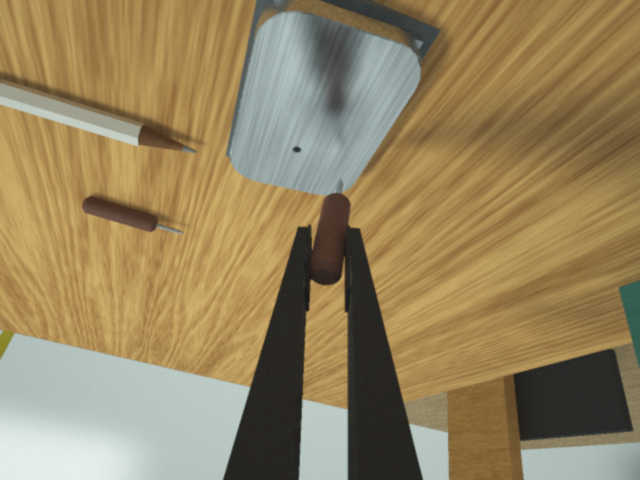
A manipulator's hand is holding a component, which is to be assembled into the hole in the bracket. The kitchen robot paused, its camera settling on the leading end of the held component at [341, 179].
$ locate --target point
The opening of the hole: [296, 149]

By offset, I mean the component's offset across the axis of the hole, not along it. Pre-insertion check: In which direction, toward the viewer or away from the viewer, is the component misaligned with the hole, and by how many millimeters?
Away from the viewer, 7.7 mm
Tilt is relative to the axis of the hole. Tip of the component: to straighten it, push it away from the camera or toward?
Toward
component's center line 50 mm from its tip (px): [327, 258]
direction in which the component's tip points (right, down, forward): [0.13, -0.62, 0.77]
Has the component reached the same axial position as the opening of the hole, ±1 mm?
no
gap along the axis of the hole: 8.3 mm
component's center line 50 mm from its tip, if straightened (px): [340, 290]
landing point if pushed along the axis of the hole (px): [341, 163]
